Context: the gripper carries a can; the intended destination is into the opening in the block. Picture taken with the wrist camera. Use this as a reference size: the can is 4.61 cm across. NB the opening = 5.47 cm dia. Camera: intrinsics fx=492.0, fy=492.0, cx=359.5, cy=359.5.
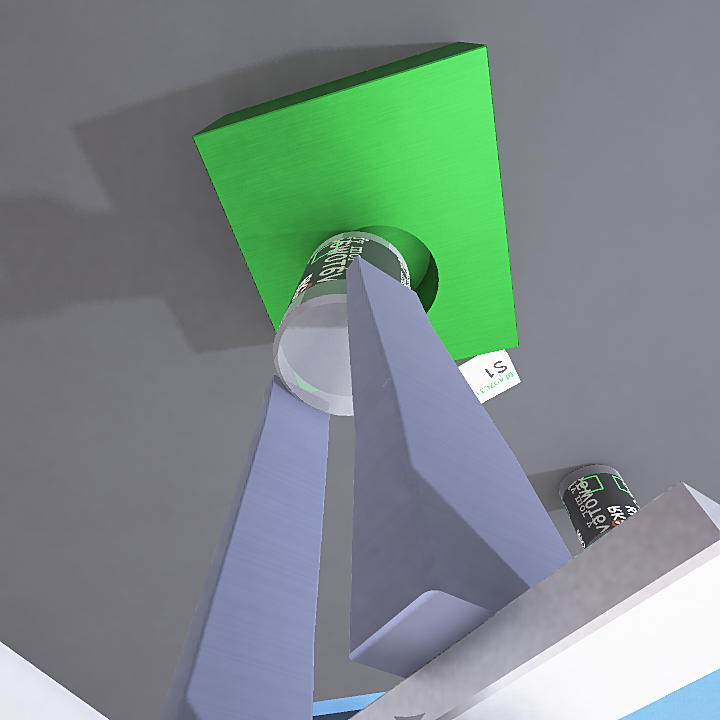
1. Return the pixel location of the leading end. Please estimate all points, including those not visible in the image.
(357, 281)
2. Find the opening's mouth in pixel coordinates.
(377, 284)
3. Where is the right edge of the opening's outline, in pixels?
(438, 281)
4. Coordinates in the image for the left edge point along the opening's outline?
(317, 288)
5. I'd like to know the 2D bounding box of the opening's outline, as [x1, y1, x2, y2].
[317, 225, 438, 336]
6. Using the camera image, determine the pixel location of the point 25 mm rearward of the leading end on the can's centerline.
(353, 305)
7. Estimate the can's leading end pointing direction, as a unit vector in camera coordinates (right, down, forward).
[0.07, -0.51, 0.86]
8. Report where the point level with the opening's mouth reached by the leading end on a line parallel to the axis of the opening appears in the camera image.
(357, 279)
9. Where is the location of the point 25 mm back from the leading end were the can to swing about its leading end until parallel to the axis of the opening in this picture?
(357, 308)
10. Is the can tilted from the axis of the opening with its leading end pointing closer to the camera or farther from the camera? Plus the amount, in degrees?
3° farther
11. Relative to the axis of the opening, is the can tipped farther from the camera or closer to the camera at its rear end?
Closer
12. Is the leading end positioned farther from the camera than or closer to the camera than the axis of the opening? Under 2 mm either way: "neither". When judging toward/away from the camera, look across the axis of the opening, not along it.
Closer
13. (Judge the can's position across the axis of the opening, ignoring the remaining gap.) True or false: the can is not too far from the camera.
True
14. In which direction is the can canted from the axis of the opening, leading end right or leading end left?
Right
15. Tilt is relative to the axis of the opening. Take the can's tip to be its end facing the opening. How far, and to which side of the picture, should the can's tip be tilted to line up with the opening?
4° to the left
